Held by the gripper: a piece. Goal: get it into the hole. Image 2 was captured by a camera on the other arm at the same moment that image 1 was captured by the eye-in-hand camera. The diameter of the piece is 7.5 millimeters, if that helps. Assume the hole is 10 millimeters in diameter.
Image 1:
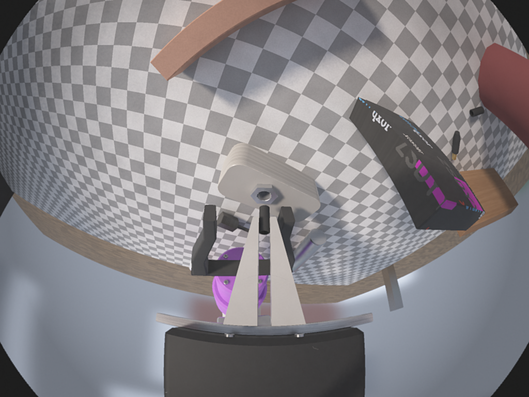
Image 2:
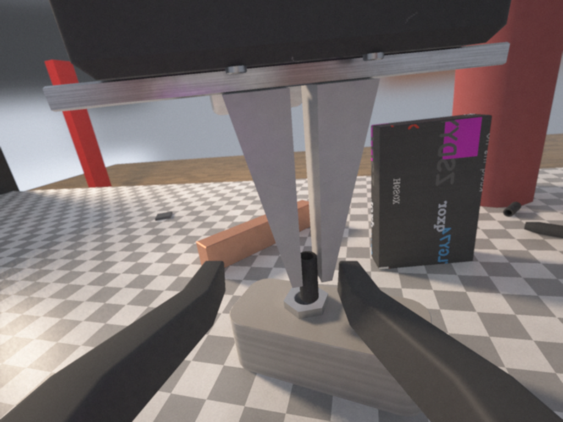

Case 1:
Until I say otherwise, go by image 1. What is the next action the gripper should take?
Swing the piece's rear end 5° nearer to the camera, pivoting on its tip. Shift the piece 6.9 mm nearer to the camera. Then slide it straight in.
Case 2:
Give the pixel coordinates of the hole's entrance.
[264, 196]
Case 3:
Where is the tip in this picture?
[264, 208]
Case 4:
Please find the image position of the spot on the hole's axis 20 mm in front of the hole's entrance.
[263, 219]
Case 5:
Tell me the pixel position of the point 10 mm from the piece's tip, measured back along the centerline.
[264, 220]
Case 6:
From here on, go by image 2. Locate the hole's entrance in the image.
[305, 297]
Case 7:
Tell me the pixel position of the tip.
[309, 296]
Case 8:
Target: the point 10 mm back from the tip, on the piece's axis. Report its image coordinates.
[308, 276]
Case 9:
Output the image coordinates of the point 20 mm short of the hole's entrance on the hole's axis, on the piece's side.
[301, 256]
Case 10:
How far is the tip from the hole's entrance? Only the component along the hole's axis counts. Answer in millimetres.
5.2 mm
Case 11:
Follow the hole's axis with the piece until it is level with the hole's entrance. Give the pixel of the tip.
[310, 307]
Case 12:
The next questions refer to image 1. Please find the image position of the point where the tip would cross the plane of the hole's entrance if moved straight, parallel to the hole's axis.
[264, 202]
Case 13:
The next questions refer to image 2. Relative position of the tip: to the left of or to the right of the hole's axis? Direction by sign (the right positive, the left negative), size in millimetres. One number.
1.5
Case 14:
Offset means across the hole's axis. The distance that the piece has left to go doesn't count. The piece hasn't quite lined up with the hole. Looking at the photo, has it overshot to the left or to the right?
It has overshot to the right.
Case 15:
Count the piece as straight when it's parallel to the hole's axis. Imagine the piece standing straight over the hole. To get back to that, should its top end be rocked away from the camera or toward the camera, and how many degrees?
Away from the camera, 4 degrees.
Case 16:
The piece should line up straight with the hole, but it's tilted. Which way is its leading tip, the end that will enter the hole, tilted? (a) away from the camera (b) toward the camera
a
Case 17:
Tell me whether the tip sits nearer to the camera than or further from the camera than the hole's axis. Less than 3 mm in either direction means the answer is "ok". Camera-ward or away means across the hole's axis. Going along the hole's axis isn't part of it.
Nearer
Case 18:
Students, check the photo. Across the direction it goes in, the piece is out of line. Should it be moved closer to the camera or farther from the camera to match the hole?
Farther
